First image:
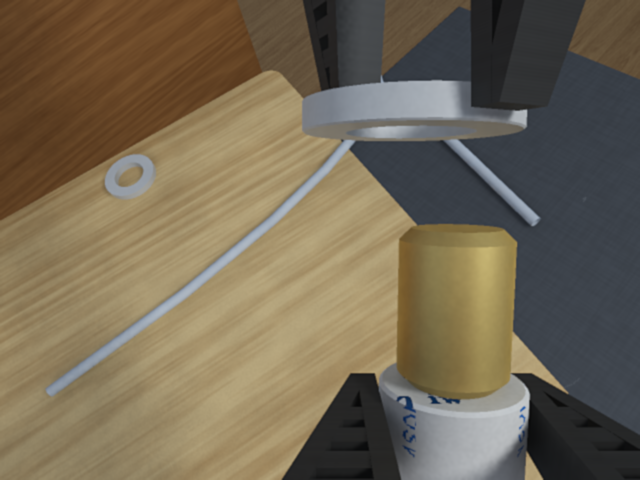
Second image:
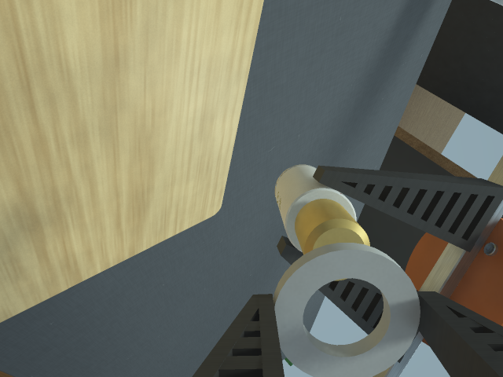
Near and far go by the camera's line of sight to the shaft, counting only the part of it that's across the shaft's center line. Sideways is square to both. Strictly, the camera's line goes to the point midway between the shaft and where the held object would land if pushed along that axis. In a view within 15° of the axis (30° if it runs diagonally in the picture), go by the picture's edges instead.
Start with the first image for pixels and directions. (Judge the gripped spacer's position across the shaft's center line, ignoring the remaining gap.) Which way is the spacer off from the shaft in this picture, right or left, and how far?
Left, 8 mm
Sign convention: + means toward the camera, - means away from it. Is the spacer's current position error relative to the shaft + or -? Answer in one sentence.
The error is +.
